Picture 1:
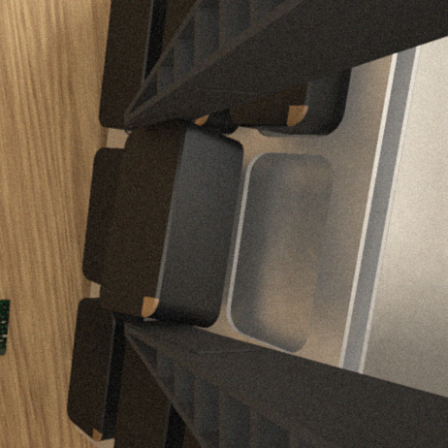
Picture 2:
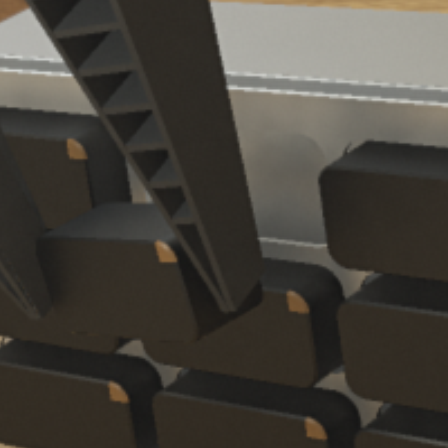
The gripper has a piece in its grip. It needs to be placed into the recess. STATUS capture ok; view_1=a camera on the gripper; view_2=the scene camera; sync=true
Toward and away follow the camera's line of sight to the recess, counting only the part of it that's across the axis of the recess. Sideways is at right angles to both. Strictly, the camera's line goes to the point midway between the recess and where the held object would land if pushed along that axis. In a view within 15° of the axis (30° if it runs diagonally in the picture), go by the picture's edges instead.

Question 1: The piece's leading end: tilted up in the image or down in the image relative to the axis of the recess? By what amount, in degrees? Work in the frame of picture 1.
11° down
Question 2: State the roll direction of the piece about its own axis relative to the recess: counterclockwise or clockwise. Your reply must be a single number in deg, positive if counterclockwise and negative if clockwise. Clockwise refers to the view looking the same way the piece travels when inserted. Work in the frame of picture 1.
9
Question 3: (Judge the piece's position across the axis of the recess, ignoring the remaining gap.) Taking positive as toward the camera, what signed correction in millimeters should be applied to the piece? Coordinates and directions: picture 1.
+9.5 mm
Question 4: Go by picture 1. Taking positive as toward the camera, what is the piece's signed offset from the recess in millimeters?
-9.5 mm
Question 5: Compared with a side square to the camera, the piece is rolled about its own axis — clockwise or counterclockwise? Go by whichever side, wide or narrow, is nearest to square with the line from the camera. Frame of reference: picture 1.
counterclockwise
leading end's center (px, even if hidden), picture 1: (199, 232)
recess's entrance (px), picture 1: (275, 250)
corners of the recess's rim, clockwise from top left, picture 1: (249, 151), (337, 155), (303, 360), (223, 327)
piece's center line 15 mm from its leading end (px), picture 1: (158, 221)
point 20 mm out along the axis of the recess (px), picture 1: (224, 249)
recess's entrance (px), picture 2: (233, 182)
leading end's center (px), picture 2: (180, 252)
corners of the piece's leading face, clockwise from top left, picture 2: (98, 203), (237, 206), (267, 304), (127, 294)
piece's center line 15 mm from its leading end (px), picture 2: (133, 277)
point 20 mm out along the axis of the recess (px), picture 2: (183, 213)
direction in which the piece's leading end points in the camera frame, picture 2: [0.77, -0.40, 0.50]
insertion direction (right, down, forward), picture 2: [0.66, -0.38, 0.64]
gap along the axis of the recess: 1.98 cm
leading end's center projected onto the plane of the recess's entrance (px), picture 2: (229, 220)
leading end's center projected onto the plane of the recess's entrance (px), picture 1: (248, 234)
